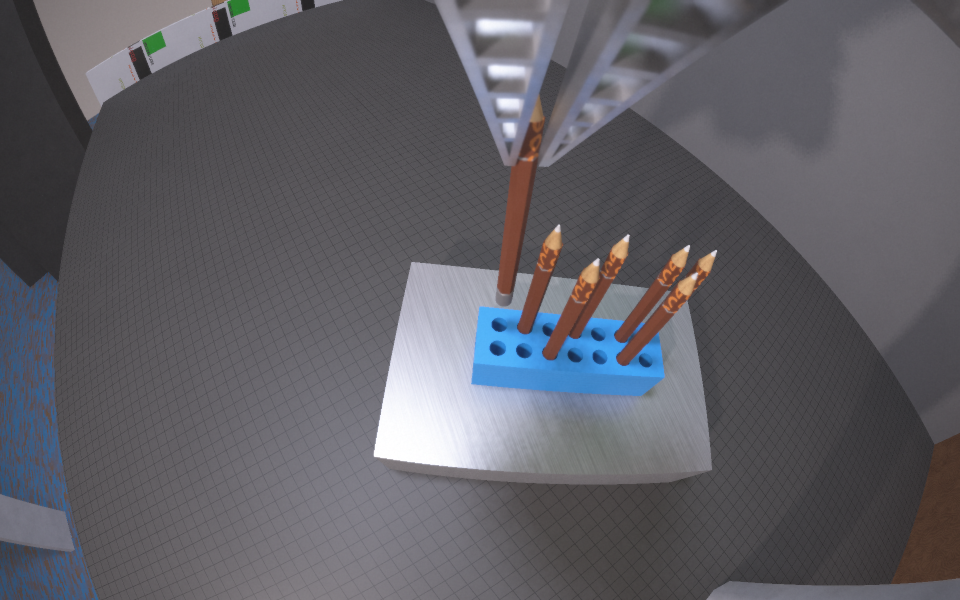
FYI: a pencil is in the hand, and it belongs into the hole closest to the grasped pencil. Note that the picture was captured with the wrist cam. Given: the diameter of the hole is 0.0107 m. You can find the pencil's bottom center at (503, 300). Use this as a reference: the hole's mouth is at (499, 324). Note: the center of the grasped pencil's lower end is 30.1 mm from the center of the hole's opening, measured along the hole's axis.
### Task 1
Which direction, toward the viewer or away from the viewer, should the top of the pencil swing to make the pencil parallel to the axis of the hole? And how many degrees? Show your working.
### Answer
If it were straight, the pencil would be seen about 32° from end-on
It's seen about 32° from end-on
Its top leans 32 - 32 = 0°
So: 0°
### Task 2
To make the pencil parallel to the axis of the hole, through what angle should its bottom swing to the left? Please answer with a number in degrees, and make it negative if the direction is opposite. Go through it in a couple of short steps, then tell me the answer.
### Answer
Bottom at (503, 300)
50 mm back along its center line: (512, 246)
If it were straight, that would be at (515, 245)
The difference has a component of 3.0 px to the left
At about 2.08 px/mm, that's 3.0 / 2.08 = 1.4 mm
Its top leans asin(1.4 / 50) = 2° that way, so its bottom points to the right
So: +2
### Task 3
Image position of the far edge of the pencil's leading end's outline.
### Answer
(504, 294)
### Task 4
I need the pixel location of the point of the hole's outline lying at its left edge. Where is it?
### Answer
(491, 322)
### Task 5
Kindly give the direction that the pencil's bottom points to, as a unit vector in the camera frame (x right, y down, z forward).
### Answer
[-0.03, 0.52, 0.85]
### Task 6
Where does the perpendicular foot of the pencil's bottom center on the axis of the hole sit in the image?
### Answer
(504, 300)
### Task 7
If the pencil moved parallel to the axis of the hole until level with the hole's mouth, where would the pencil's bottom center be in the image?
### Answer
(498, 324)
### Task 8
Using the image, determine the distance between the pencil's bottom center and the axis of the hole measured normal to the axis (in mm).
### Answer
0.7 mm
